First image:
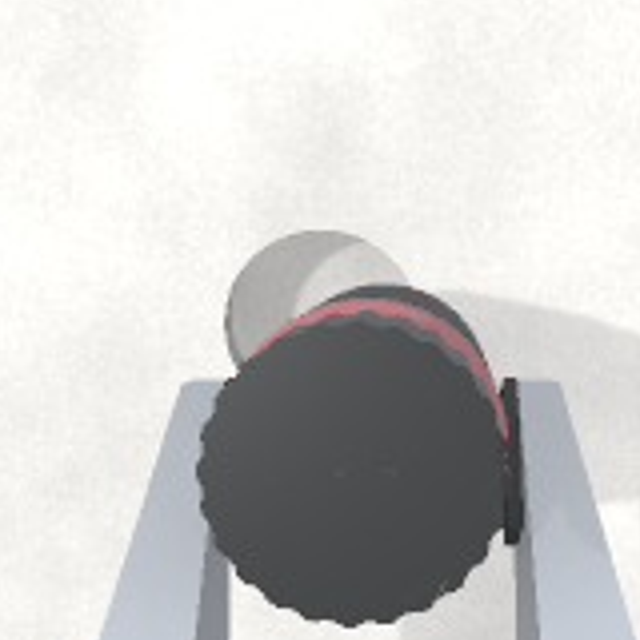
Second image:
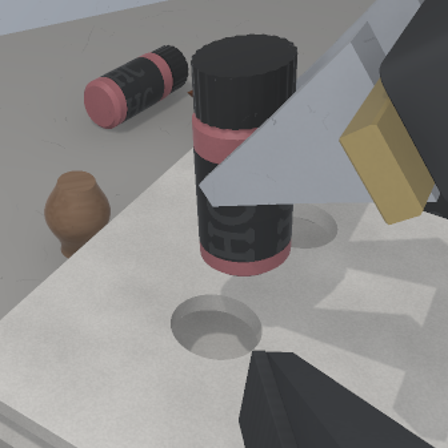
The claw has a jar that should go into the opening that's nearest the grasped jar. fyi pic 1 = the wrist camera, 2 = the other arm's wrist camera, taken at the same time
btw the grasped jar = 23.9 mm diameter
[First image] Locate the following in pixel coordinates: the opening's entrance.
[323, 327]
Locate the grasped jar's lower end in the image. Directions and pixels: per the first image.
[385, 385]
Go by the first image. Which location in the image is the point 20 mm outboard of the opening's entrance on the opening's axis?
[313, 365]
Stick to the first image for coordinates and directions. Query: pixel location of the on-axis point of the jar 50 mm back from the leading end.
[357, 464]
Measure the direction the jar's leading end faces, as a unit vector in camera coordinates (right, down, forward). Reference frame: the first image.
[0.01, -0.17, 0.99]
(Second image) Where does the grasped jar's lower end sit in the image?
[244, 253]
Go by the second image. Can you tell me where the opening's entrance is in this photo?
[216, 325]
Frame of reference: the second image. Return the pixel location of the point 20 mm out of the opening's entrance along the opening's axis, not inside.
[224, 274]
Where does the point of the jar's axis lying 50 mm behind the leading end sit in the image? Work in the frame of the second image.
[243, 76]
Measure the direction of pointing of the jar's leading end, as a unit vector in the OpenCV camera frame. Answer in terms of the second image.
[0.16, 0.73, 0.66]
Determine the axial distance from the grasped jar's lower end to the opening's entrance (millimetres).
22.0 mm
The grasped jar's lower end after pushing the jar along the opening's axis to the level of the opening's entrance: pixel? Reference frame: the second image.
[233, 310]
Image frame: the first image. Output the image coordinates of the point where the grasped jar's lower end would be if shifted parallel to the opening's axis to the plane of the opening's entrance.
[386, 341]
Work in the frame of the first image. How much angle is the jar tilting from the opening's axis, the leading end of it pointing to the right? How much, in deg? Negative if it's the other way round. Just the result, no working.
2
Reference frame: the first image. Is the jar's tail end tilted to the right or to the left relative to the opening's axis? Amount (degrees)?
Left, 2 deg
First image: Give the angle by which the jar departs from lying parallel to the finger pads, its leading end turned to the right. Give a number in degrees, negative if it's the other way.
2
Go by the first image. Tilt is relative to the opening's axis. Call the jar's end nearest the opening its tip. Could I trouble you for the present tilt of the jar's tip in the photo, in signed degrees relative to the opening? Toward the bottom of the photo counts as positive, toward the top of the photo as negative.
+9°
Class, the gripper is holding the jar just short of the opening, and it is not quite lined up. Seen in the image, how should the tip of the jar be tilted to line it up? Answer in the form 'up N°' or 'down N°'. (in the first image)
up 9°
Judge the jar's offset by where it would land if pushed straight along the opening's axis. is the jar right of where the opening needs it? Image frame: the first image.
yes
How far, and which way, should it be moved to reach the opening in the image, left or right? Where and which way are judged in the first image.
8.5 mm left
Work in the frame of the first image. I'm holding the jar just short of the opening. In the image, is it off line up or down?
down
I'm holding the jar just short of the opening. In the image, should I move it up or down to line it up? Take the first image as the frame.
up
